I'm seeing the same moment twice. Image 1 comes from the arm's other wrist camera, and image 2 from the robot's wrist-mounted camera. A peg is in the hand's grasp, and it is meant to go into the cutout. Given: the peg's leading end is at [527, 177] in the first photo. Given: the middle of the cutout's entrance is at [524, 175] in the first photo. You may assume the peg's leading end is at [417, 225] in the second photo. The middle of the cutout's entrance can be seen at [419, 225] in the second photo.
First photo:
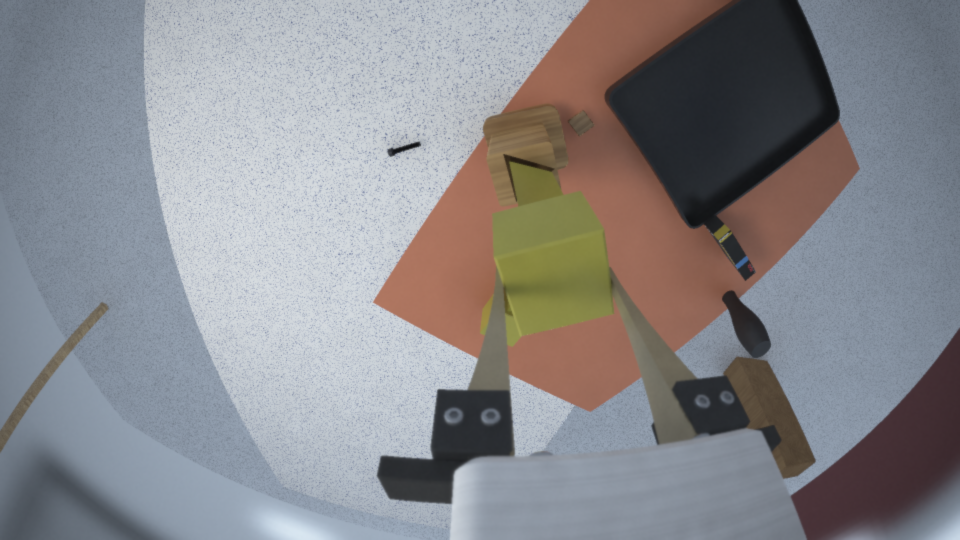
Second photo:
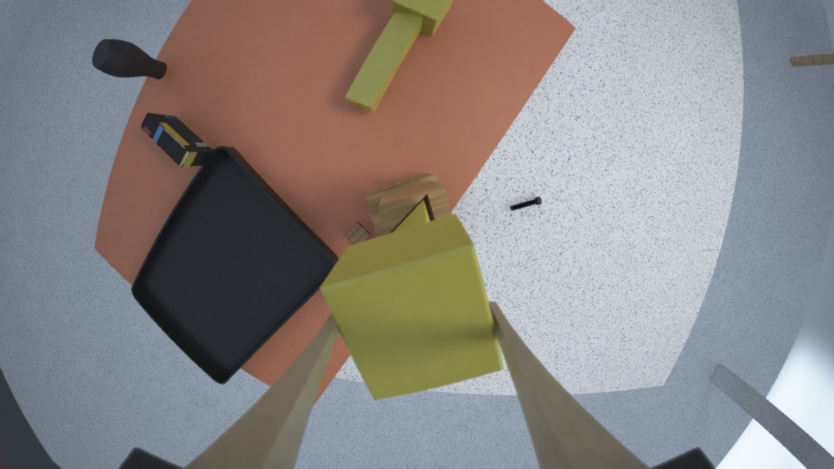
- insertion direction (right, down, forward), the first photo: [0.08, -0.56, 0.82]
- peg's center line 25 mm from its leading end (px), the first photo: [531, 191]
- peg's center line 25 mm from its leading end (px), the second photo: [417, 235]
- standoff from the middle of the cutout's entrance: 3.5 mm
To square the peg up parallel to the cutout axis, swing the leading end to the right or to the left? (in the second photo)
left
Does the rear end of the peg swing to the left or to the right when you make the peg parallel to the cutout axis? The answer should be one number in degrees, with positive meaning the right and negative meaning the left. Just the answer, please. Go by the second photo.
4
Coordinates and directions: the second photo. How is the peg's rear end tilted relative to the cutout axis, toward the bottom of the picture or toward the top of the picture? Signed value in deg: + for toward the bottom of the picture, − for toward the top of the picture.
1
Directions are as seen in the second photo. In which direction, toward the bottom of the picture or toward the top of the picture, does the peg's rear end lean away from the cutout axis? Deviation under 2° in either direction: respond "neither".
neither
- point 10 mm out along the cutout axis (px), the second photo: [420, 228]
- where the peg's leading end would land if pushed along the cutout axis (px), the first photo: [527, 176]
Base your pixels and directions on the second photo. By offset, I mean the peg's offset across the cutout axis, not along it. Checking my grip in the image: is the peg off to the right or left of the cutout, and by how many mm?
Left, 1.5 mm
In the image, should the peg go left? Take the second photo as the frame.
No
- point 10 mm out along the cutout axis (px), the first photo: [525, 180]
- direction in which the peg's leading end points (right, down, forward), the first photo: [0.02, -0.55, 0.84]
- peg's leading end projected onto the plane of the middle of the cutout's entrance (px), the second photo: [417, 224]
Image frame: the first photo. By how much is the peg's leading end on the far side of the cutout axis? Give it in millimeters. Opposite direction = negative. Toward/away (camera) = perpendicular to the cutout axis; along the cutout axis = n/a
0.8
